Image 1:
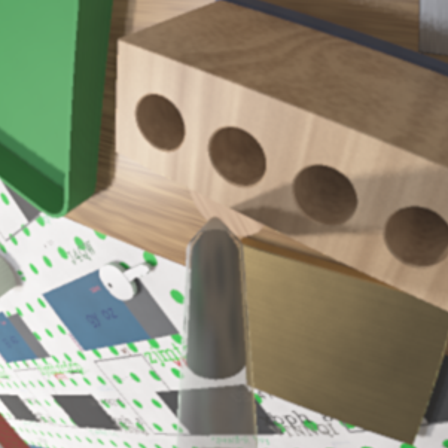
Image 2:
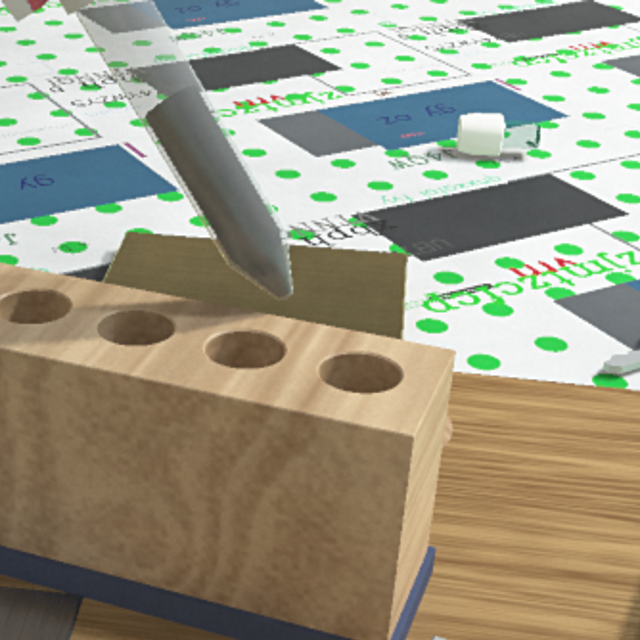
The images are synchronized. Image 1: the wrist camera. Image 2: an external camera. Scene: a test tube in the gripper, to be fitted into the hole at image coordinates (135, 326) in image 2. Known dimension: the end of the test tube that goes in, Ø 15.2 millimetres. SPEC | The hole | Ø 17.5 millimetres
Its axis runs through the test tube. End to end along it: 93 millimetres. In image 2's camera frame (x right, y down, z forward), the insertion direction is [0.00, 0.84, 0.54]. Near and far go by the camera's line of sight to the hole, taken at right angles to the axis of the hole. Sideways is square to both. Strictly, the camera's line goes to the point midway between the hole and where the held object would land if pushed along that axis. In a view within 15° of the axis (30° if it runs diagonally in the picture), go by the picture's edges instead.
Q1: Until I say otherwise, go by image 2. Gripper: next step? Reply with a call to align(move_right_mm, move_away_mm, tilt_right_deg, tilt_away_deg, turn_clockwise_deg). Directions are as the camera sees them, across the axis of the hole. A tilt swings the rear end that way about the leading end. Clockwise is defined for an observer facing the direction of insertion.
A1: align(-33.8, -11.3, 32, -7, 0)
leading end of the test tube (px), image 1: (214, 221)
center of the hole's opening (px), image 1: (324, 196)
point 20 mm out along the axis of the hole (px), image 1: (290, 239)
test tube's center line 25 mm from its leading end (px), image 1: (215, 280)
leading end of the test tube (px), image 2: (286, 296)
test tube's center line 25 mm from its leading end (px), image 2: (231, 204)
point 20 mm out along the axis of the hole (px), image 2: (135, 244)
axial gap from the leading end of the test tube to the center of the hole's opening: 2.9 mm
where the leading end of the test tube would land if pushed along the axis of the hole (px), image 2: (285, 307)
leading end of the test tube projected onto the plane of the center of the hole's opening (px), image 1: (220, 216)
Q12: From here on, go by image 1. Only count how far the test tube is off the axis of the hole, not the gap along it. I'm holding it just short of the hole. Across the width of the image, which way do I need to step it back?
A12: To the right.
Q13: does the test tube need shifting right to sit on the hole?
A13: yes
